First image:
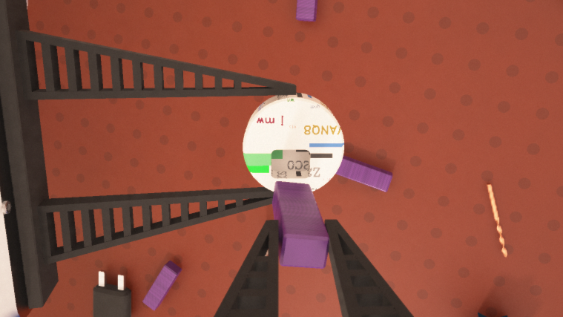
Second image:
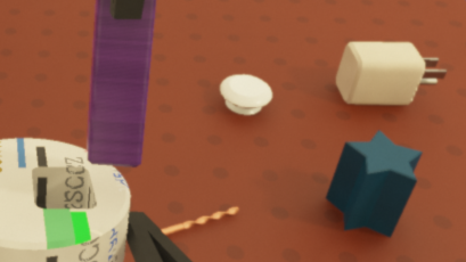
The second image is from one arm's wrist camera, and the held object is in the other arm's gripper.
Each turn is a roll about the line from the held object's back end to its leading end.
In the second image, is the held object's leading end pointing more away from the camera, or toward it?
away
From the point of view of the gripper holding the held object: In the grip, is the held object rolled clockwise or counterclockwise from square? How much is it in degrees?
clockwise, 7 degrees
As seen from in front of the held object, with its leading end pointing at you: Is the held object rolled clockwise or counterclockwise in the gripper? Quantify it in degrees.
counterclockwise, 7 degrees
